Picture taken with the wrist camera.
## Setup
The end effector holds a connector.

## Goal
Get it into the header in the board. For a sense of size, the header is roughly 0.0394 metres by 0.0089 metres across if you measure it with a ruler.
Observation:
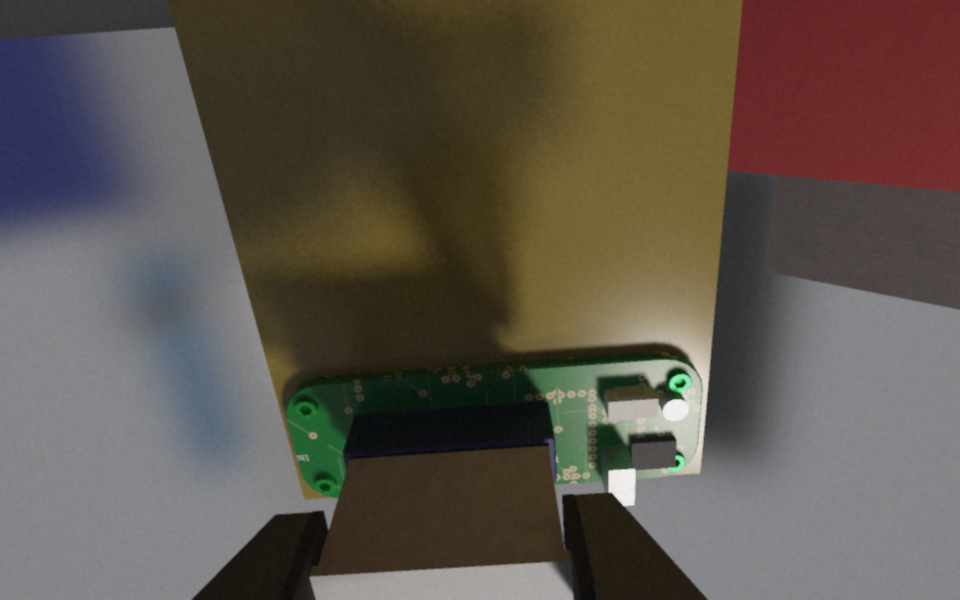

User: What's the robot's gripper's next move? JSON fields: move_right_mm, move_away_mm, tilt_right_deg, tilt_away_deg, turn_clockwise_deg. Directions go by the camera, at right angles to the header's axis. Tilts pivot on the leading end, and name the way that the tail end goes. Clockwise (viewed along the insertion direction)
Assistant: {"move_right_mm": 0.0, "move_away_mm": 0.0, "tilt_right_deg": 0, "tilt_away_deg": 0, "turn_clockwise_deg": 0}
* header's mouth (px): (450, 467)
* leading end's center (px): (450, 468)
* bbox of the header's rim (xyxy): [348, 443, 550, 491]
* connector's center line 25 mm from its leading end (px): (443, 574)
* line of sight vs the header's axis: 41 deg
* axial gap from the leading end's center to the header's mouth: 0 mm
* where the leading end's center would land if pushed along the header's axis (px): (450, 467)
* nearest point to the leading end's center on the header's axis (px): (450, 468)
